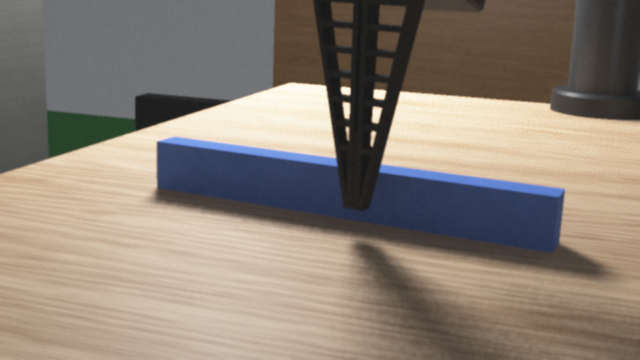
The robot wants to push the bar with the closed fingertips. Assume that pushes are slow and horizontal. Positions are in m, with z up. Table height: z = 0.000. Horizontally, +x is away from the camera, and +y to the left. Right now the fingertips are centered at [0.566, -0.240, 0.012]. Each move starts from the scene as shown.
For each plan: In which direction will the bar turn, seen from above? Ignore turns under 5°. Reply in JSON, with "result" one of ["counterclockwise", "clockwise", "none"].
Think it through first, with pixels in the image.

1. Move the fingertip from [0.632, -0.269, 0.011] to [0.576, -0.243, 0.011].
Center of mass: [342, 188]
Path: [405, 178] to [362, 204]
Looking along the push, its line passes 0.018 m left of the center of mass.
Pushing on the left turns it clockwise.
Answer: {"result": "clockwise"}

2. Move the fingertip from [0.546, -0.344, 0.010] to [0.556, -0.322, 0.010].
Center of mass: [342, 188]
Path: [599, 233] to [543, 225]
Looking along the push, its line passes 0.003 m left of the center of mass.
That leaves almost no lever to turn it.
Answer: {"result": "none"}

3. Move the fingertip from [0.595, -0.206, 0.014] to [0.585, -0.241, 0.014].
Center of mass: [342, 188]
Path: [282, 184] to [355, 192]
Looking along the push, its line passes 0.013 m right of the center of mass.
The fingertip meets that side 82° from head-on, so it slides along it, and the force ends up near the center of mass.
Answer: {"result": "none"}
